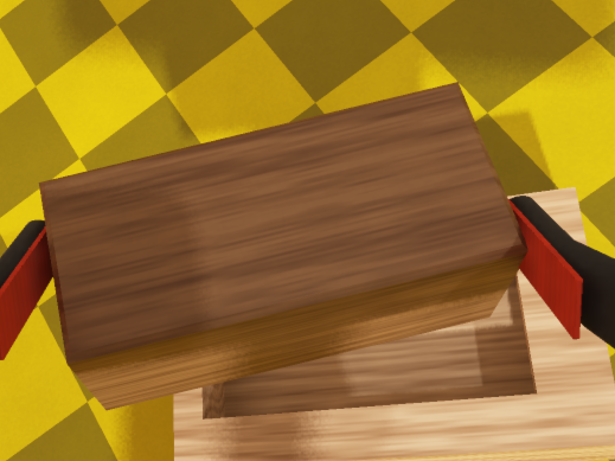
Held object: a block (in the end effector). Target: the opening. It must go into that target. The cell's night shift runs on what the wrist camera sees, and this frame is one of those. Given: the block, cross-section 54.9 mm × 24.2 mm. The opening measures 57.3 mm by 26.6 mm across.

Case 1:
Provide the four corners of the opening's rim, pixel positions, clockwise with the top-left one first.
[199, 278], [511, 238], [537, 393], [202, 419]

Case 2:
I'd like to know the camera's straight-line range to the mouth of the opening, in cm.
16.2 cm

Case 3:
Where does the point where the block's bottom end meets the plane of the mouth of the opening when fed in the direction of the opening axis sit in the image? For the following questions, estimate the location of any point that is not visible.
[324, 335]

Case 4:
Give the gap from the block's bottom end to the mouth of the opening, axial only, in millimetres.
34

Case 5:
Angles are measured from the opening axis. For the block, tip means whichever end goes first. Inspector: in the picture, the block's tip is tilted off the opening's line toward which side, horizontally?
Left

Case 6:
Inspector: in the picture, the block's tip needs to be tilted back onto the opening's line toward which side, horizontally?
Right

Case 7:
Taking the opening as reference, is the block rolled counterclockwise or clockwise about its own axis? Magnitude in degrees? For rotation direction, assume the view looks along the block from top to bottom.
12° counterclockwise

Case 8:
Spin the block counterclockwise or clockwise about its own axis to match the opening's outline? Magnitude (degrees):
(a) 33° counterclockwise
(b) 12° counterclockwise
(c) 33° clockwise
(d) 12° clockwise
d

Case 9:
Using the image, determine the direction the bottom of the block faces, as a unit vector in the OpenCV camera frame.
[0.10, 0.44, 0.89]

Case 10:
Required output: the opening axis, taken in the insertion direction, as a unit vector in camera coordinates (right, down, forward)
[0.33, 0.35, 0.88]

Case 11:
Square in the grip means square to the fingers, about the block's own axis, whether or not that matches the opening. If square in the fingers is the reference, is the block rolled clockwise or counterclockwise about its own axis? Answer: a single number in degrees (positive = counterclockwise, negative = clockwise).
12

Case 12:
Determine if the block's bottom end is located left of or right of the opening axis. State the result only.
left

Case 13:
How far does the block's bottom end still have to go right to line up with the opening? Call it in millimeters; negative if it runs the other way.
5

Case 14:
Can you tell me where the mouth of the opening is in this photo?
[353, 331]

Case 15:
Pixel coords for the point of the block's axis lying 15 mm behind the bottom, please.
[274, 246]

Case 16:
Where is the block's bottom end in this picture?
[276, 286]

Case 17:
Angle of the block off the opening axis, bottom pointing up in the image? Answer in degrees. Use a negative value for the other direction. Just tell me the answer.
-4

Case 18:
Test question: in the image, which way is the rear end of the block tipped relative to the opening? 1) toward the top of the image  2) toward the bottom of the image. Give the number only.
1
